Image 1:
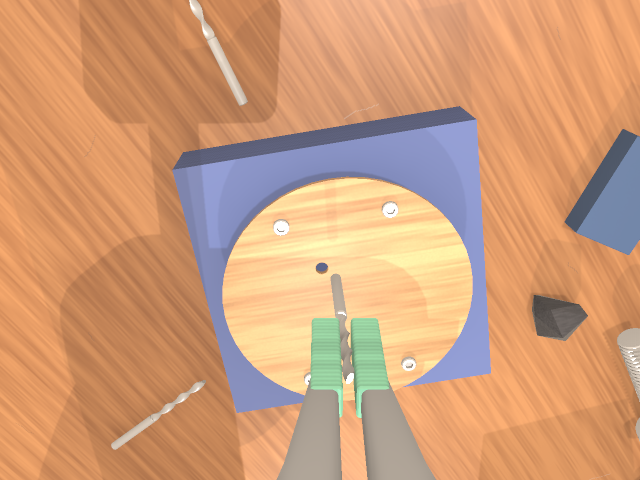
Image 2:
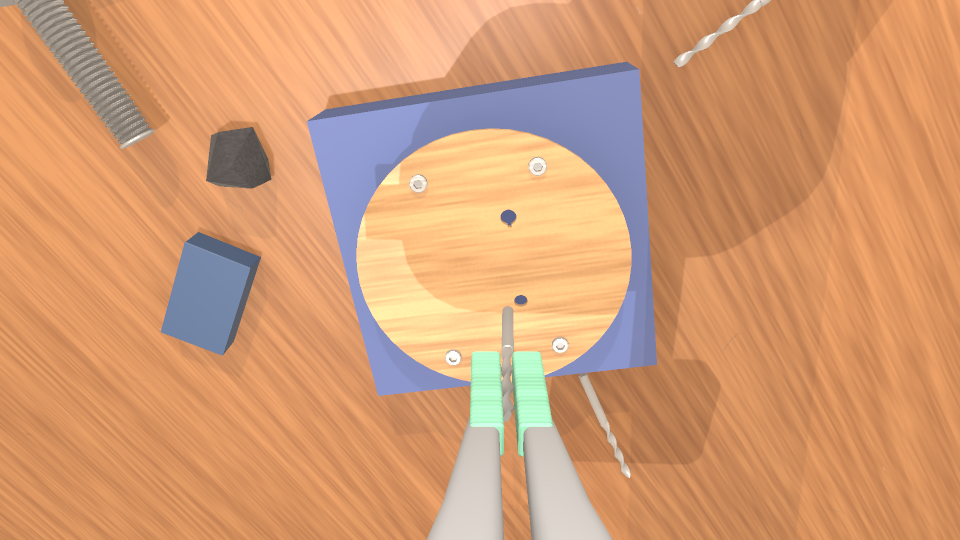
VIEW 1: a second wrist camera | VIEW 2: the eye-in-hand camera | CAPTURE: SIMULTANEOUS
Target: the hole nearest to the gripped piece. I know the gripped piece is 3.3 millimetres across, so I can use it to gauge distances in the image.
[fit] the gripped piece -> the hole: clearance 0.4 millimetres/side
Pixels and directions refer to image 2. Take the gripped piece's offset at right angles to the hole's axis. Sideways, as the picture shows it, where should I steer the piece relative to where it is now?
Further right
